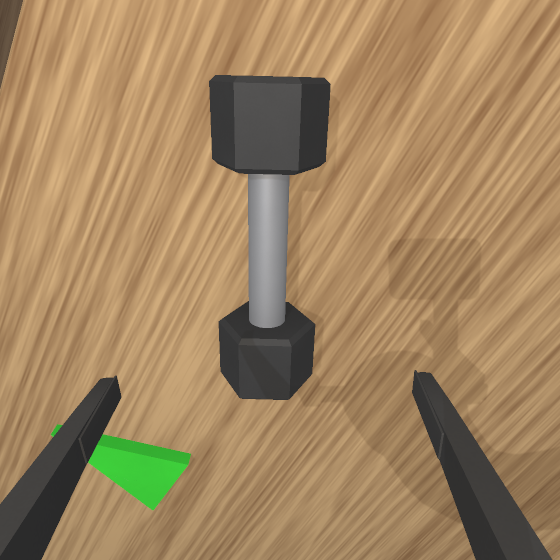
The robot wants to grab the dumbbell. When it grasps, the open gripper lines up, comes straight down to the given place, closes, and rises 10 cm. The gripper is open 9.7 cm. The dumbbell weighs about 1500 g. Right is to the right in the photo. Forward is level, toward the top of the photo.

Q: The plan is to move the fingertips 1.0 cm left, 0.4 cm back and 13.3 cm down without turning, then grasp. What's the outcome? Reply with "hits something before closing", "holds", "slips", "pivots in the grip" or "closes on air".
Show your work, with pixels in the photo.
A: Open fingertips: [179, 252] and [340, 248]
Their height above the table: 3.5 cm
Way in: clear.
The fingers overlap it by 0.5 cm from their tips.
They meet a corner or a slope.
That's too steep for friction to hold.
Answer: slips
